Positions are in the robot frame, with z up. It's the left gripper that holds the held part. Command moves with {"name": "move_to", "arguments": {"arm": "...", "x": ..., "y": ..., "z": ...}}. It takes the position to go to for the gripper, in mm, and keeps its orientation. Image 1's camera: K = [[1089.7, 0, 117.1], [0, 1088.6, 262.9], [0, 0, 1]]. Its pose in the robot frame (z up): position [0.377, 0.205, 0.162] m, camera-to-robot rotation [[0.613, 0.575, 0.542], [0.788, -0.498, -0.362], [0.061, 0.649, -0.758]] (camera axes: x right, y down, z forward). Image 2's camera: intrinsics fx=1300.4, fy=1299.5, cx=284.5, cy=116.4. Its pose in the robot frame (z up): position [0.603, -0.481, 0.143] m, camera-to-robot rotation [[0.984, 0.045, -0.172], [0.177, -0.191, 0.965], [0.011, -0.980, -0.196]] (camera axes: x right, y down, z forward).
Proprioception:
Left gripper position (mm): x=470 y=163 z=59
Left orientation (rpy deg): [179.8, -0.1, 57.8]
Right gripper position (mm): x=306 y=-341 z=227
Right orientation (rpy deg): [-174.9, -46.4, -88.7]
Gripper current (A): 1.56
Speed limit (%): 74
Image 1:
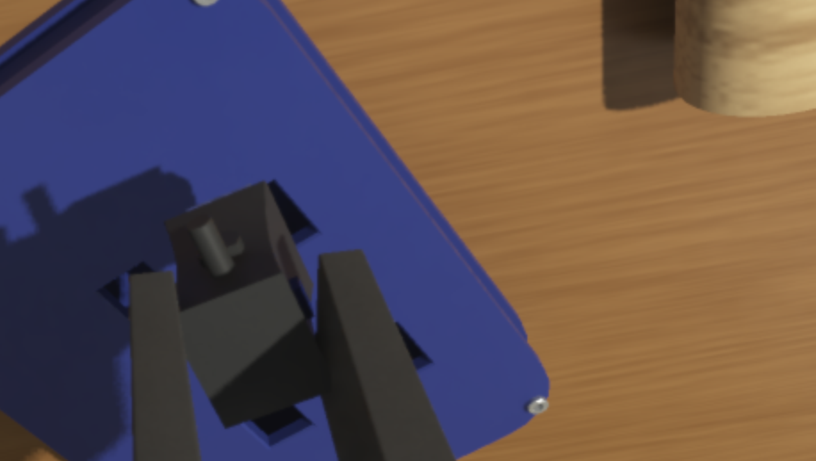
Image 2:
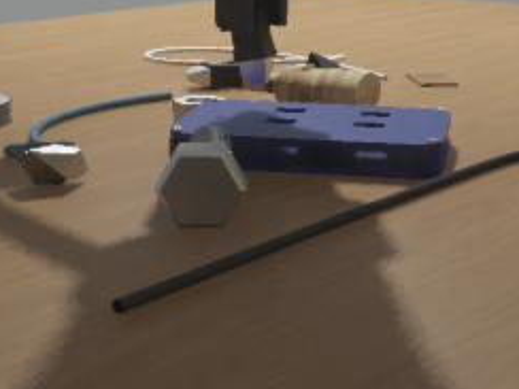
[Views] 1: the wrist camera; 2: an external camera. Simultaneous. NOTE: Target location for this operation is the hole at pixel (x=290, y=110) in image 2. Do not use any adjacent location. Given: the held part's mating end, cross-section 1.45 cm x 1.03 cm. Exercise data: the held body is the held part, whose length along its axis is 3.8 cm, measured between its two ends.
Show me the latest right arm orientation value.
[-174.9, -46.4, -88.7]

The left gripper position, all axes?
x=470 y=163 z=59

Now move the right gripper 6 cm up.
{"name": "move_to", "arguments": {"arm": "right", "x": 306, "y": -341, "z": 287}}
